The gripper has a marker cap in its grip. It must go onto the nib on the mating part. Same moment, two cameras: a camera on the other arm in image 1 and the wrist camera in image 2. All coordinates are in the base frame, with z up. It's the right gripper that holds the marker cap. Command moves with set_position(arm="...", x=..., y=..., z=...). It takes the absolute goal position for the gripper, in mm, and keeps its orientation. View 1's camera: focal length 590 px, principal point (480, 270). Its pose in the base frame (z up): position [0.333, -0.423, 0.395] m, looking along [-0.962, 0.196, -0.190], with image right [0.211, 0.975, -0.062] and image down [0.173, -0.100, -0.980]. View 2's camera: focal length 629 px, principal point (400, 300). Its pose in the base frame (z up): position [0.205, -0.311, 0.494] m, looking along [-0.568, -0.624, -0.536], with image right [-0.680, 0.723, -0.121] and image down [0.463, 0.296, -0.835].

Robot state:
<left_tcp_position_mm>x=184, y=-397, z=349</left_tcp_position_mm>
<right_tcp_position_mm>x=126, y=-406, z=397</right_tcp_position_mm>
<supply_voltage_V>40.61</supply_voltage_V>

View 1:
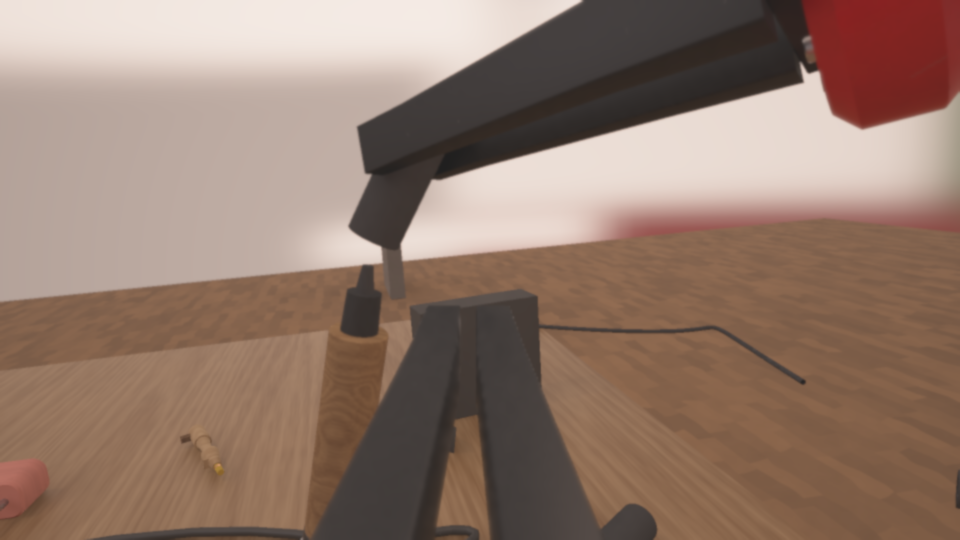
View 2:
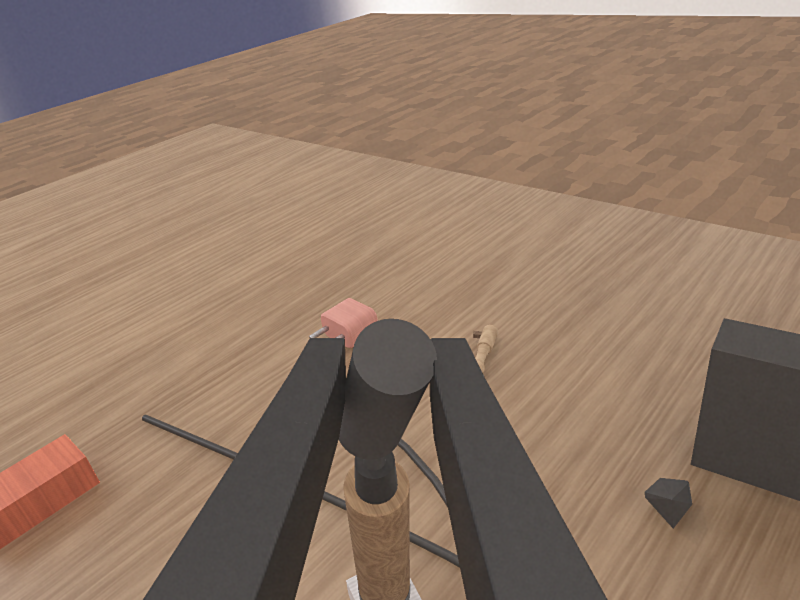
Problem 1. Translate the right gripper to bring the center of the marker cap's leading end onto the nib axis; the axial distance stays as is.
set_position(arm="right", x=125, y=-406, z=397)
